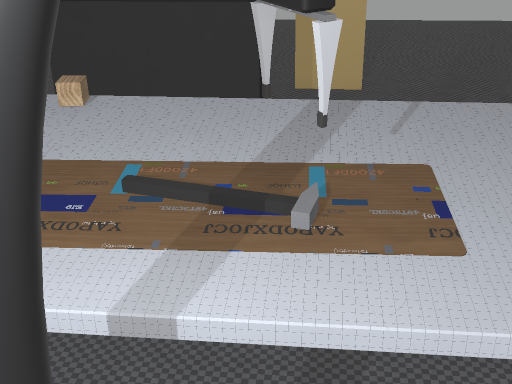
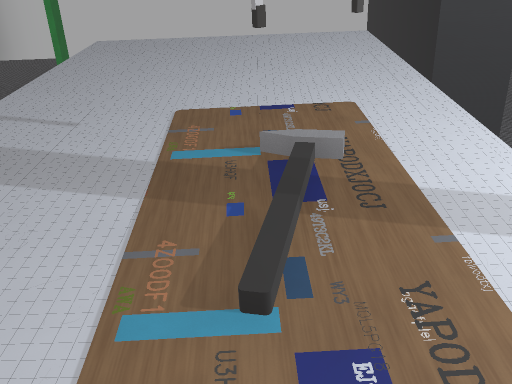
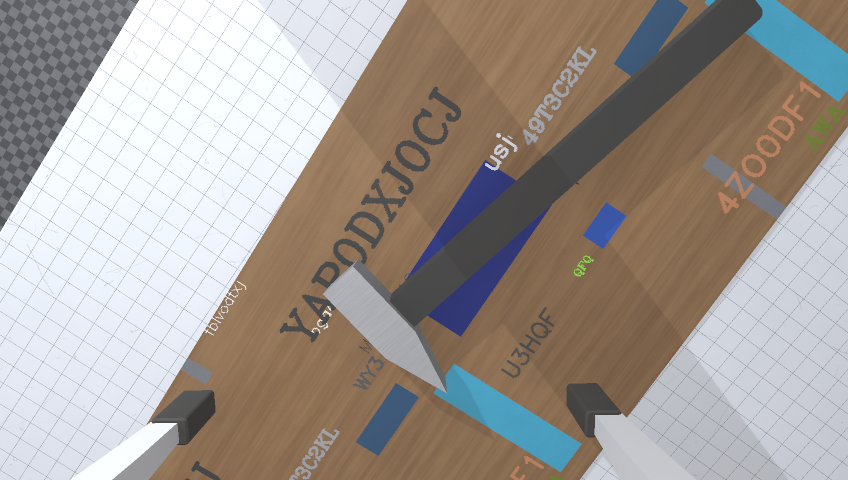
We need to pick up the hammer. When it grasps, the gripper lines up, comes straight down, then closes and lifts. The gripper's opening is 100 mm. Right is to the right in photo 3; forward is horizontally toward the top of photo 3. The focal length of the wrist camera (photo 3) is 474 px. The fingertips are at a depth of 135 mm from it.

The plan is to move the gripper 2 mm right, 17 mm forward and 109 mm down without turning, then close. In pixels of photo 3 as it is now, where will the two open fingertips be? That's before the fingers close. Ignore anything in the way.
(309, 267) and (506, 263)

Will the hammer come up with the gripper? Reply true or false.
false
